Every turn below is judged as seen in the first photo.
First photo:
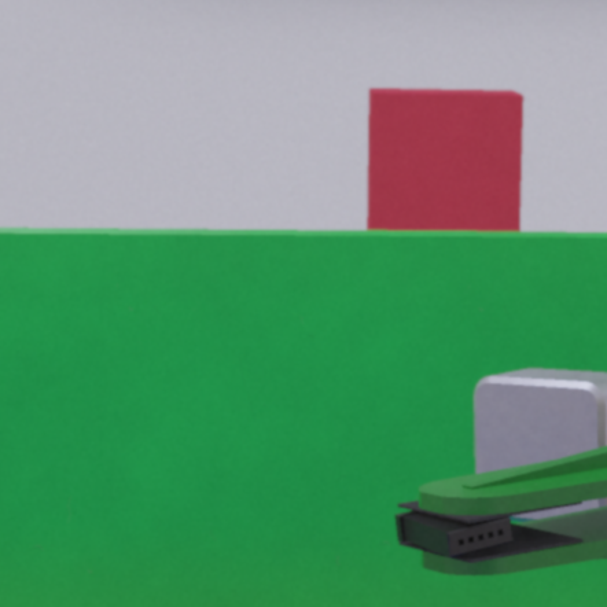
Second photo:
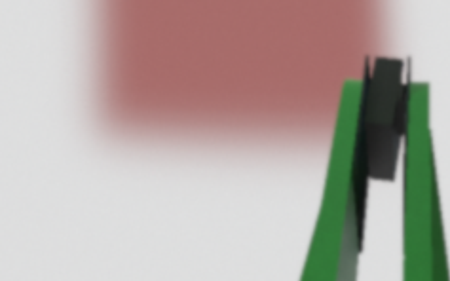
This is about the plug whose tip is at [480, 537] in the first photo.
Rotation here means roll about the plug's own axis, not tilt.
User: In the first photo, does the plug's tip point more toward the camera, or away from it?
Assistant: toward

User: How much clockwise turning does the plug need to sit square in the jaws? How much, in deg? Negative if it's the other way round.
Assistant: +5
